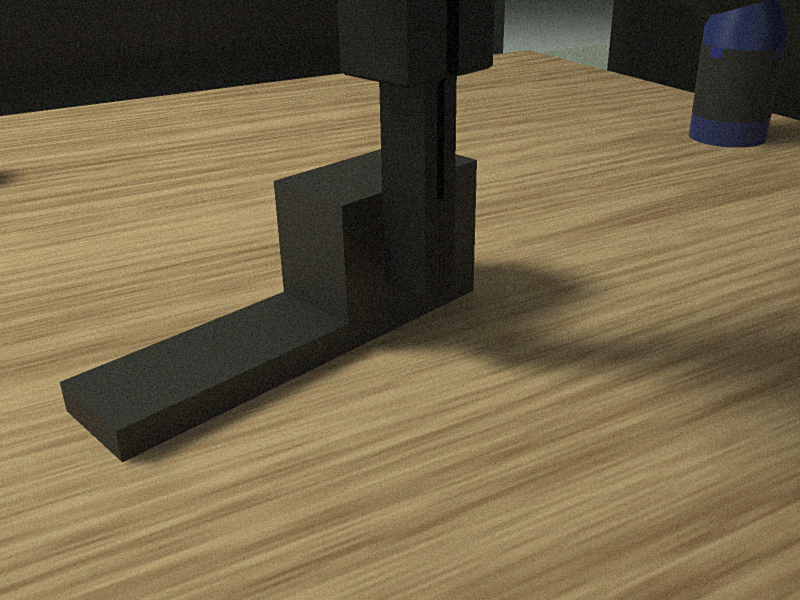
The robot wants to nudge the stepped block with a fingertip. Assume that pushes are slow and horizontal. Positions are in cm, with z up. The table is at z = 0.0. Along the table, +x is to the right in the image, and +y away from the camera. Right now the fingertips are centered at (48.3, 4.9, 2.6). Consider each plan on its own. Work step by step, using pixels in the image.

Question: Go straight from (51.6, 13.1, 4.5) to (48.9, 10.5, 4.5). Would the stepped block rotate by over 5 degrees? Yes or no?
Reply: Center of mass: (349, 263)
Path: (495, 155) to (432, 176)
Looking along the push, its line passes 0.1 cm left of the center of mass.
That leaves almost no lever to turn it.
Answer: No

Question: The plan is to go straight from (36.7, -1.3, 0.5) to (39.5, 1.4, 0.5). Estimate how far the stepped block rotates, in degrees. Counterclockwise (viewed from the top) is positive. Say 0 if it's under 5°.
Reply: Center of mass: (349, 263)
Path: (9, 458) to (134, 402)
The line of the push goes through the center of mass.
That leaves almost no lever to turn it.
Answer: 0

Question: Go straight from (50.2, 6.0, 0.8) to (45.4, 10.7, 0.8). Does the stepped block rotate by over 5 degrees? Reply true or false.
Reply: Center of mass: (349, 263)
Path: (474, 317) to (345, 263)
Looking along the push, its line passes 2.0 cm right of the center of mass.
Pushing on the right turns it counterclockwise.
Answer: true

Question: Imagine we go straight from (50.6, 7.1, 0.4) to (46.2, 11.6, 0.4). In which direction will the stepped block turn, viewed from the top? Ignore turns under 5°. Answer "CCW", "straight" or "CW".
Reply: Center of mass: (349, 263)
Path: (481, 310) to (365, 261)
Looking along the push, its line passes 3.2 cm right of the center of mass.
Pushing on the right turns it counterclockwise.
Answer: CCW

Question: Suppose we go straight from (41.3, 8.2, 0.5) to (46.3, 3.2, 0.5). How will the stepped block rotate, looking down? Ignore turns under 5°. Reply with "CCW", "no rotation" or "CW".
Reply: Center of mass: (349, 263)
Path: (234, 299) to (359, 366)
Looking along the push, its line passes 2.7 cm right of the center of mass.
Pushing on the right turns it counterclockwise.
Answer: CCW

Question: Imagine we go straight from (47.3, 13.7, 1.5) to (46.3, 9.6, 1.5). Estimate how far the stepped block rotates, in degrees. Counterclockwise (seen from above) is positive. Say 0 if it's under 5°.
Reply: Center of mass: (349, 263)
Path: (392, 219) to (366, 259)
Looking along the push, its line passes 0.1 cm left of the center of mass.
The fingertip meets that side 57° from head-on, so it slides along it, and the force ends up left of the center of mass.
That turns it clockwise.
Answer: -10

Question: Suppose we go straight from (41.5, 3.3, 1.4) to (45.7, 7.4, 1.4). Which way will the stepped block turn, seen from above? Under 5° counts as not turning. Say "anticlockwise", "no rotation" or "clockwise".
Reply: Center of mass: (349, 263)
Path: (210, 343) to (347, 284)
The line of the push goes through the center of mass.
That leaves almost no lever to turn it.
Answer: no rotation

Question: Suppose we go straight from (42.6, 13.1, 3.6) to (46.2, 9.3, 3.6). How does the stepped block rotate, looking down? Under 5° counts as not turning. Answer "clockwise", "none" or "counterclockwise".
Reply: Center of mass: (349, 263)
Path: (277, 179) to (362, 210)
Looking along the push, its line passes 1.6 cm left of the center of mass.
Pushing on the left turns it clockwise.
Answer: clockwise
